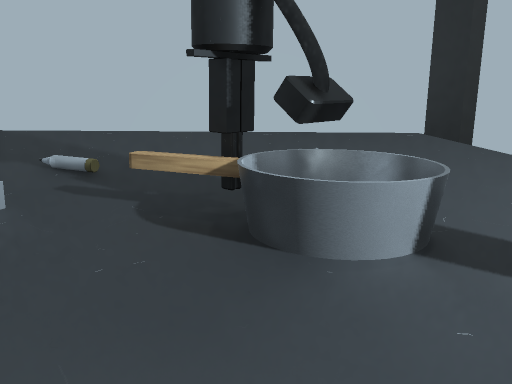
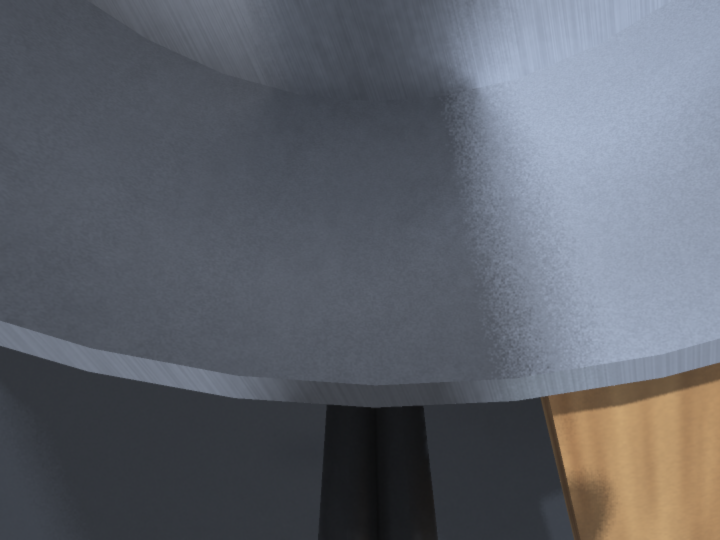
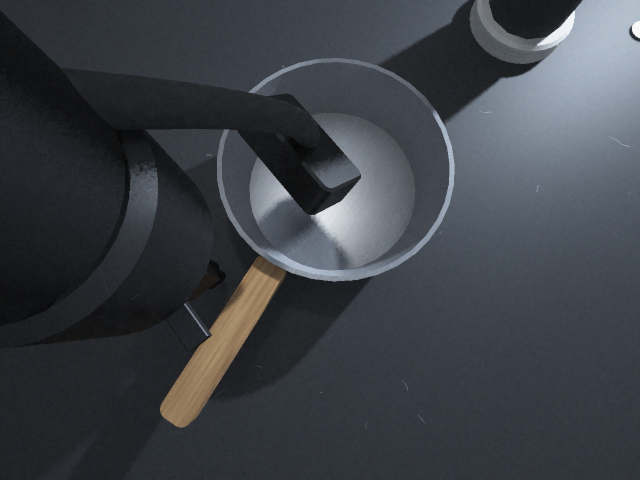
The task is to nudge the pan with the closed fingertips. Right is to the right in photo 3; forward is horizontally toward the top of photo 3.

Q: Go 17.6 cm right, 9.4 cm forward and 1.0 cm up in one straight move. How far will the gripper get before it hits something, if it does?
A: About 2.8 cm
